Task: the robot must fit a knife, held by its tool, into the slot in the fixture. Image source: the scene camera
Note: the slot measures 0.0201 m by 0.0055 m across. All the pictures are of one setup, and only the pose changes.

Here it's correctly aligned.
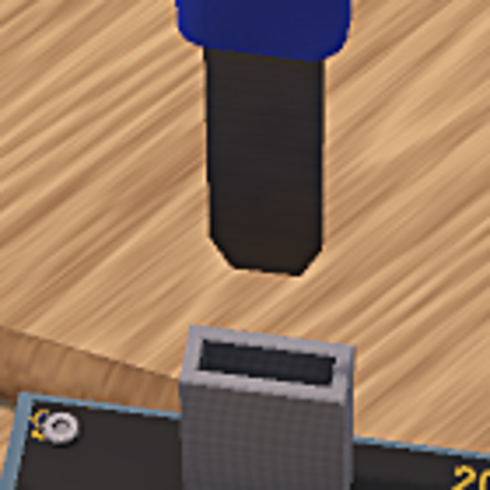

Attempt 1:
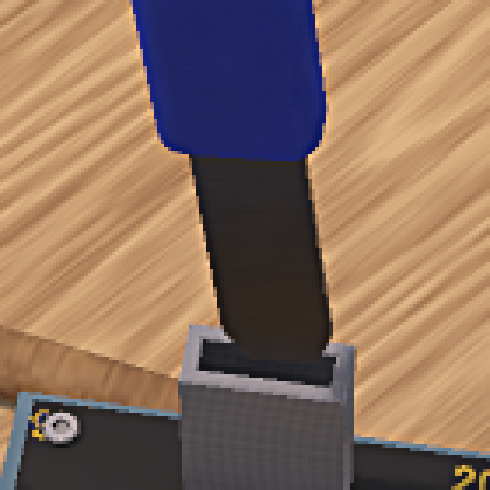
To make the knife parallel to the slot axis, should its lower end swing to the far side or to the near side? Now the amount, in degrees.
0 degrees

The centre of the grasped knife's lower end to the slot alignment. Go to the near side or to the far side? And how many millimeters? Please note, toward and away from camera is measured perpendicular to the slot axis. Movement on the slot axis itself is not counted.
far side, 1.5 mm
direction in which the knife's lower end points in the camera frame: [0.11, 0.47, 0.88]

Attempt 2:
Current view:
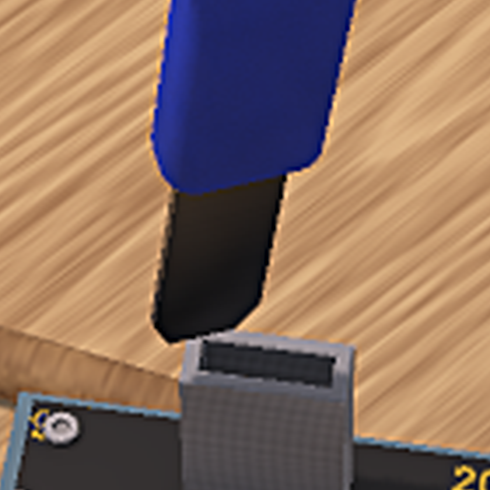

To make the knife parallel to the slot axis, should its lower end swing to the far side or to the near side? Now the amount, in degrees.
near side, 7 degrees

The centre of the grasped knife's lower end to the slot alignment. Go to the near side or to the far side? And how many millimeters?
far side, 0.6 mm
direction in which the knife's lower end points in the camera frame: [-0.08, 0.35, 0.93]

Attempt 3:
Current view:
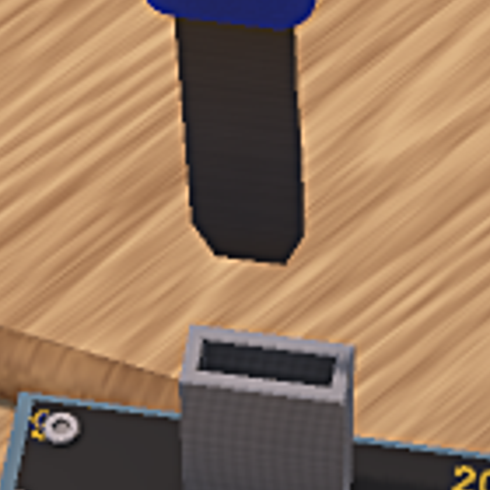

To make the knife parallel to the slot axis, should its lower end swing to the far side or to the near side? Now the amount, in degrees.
far side, 3 degrees

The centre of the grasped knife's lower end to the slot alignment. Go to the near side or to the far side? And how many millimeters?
near side, 0.5 mm
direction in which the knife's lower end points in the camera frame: [0.05, 0.51, 0.86]

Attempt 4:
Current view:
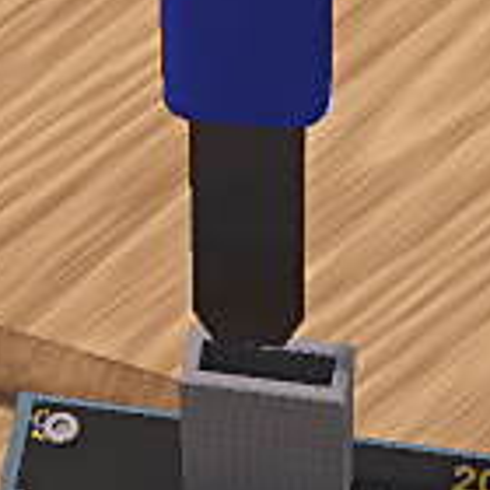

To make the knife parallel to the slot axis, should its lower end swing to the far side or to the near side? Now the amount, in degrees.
far side, 2 degrees

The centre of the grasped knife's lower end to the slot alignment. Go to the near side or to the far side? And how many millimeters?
near side, 0.6 mm
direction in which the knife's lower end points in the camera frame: [0.01, 0.50, 0.87]

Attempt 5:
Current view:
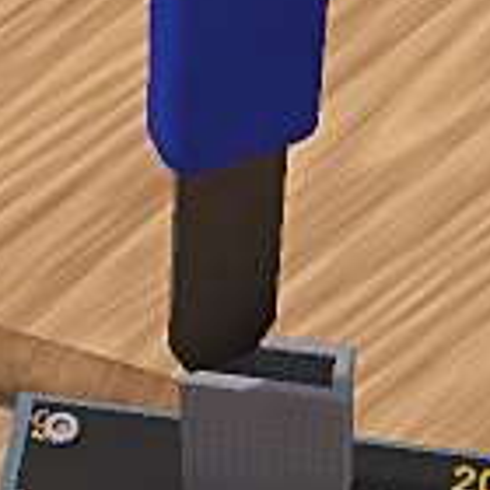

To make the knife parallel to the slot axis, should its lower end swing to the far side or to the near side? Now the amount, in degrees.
0 degrees

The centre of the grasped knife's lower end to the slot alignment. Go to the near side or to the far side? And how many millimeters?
far side, 4.7 mm
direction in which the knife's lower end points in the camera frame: [-0.02, 0.46, 0.89]

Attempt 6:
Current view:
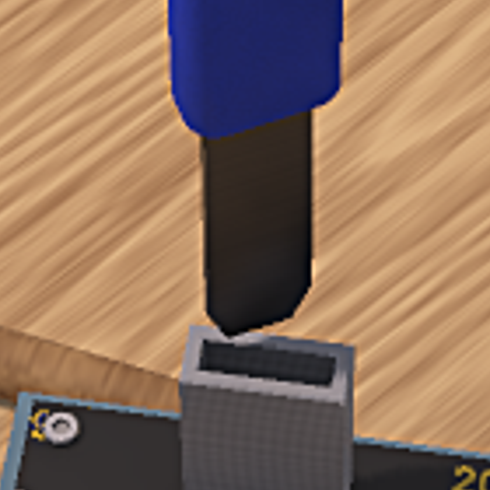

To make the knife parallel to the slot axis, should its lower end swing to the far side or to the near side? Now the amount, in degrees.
0 degrees

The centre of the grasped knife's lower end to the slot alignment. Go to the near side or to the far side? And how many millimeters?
near side, 4.2 mm
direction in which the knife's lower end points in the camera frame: [0.02, 0.47, 0.88]

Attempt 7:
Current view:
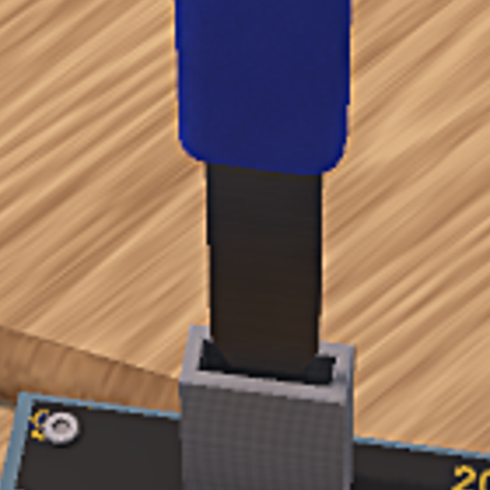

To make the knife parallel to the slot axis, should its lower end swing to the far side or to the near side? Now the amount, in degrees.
0 degrees

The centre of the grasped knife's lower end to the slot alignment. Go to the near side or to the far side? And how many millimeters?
far side, 1.4 mm
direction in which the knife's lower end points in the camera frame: [0.02, 0.47, 0.88]
